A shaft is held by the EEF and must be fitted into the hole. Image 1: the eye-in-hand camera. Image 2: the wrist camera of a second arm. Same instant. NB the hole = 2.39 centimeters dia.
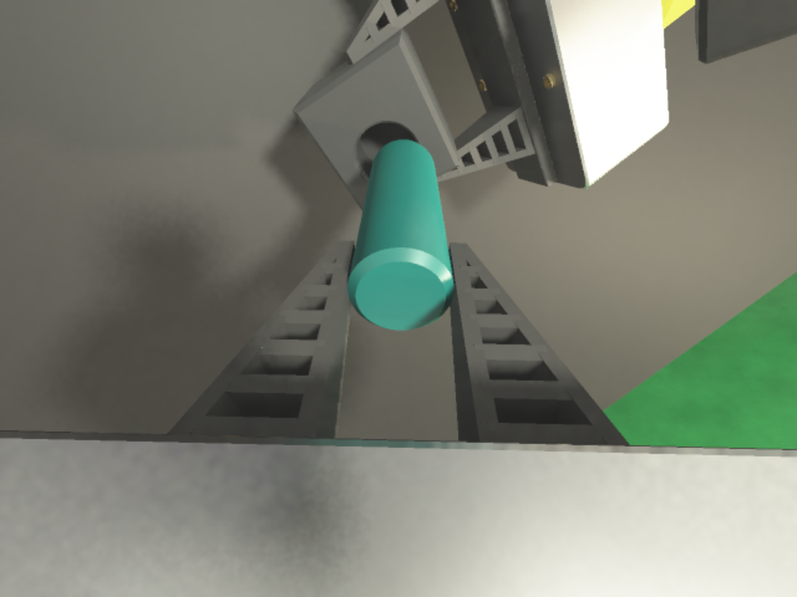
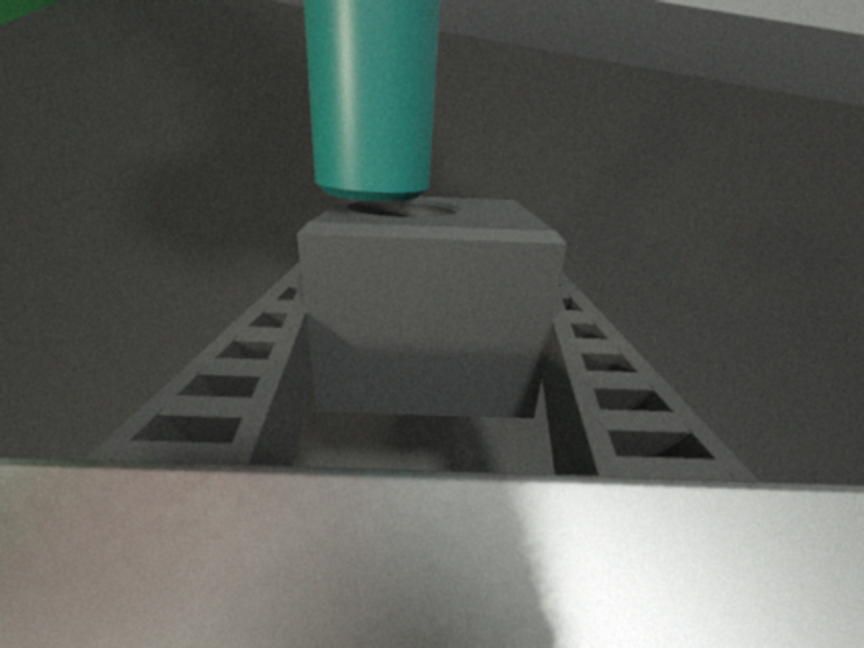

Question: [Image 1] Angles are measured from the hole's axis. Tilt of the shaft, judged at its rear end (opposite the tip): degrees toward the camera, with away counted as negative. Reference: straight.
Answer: 2°
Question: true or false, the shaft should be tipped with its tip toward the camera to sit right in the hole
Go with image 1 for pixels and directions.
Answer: true
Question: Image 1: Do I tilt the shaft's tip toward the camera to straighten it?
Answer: Yes.
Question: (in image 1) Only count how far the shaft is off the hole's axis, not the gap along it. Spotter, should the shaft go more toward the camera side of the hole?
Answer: Yes
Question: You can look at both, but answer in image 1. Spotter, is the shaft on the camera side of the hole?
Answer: No
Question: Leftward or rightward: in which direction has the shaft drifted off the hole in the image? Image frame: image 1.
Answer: Rightward
